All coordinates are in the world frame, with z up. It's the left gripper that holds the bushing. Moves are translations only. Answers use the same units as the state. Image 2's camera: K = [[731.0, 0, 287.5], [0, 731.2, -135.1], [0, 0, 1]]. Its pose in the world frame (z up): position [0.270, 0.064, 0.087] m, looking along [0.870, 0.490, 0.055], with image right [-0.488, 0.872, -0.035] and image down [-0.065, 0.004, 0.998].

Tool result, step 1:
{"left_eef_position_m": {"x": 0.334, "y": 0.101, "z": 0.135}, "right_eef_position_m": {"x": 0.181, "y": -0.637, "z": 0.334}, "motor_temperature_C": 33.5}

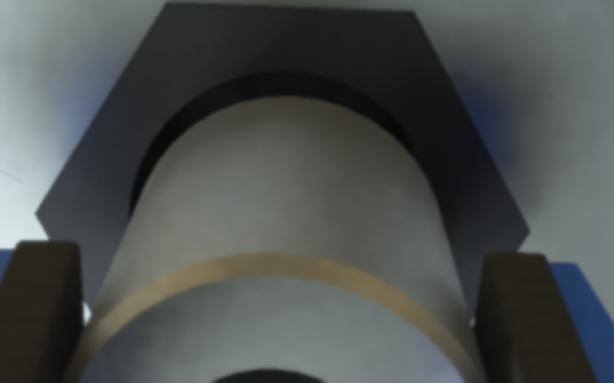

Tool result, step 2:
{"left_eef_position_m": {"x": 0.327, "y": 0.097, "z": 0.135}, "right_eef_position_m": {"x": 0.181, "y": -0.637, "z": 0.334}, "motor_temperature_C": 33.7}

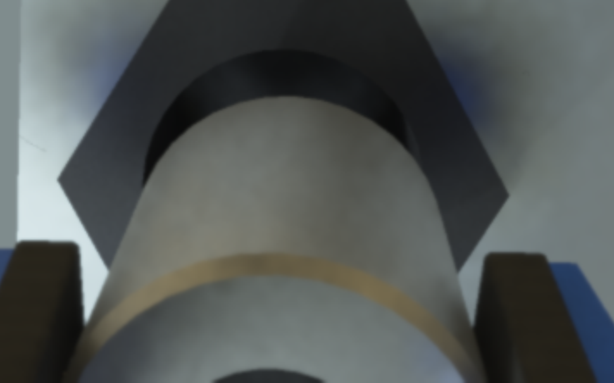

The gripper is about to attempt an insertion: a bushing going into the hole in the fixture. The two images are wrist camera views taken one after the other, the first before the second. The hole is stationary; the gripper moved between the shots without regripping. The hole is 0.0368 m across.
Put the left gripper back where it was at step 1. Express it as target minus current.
{"x": 0.007, "y": 0.004, "z": 0.000}
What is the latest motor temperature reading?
33.7 C
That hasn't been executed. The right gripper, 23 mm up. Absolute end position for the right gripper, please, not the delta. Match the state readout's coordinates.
{"x": 0.181, "y": -0.637, "z": 0.357}
